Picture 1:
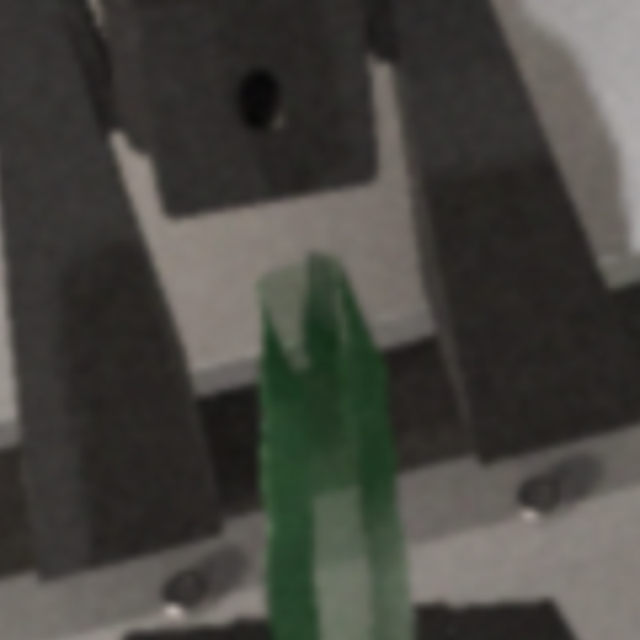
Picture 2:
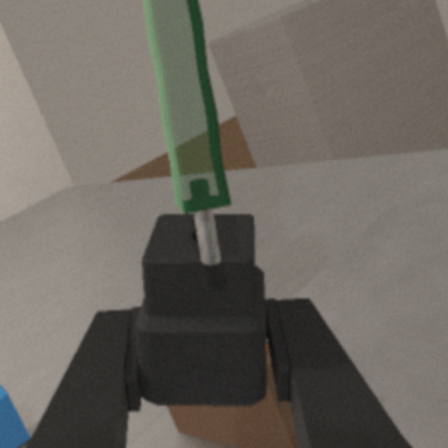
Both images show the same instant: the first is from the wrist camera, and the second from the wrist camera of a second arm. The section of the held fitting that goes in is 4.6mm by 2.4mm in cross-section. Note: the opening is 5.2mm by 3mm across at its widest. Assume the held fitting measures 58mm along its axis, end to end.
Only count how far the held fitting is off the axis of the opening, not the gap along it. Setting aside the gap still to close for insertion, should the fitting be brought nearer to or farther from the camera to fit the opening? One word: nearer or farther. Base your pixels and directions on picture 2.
farther

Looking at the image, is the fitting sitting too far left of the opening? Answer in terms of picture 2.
No

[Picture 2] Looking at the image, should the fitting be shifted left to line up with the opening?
Yes

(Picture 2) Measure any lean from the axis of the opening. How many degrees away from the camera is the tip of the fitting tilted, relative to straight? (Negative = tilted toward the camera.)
-11°

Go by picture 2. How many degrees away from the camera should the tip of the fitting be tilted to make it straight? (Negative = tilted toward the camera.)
11°

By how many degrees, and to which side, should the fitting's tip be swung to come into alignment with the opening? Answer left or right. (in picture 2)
7 degrees, left

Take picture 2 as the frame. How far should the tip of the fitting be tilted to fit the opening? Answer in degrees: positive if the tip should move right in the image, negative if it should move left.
-7°

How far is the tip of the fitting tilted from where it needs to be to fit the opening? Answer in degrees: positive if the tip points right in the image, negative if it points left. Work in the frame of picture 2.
+7°
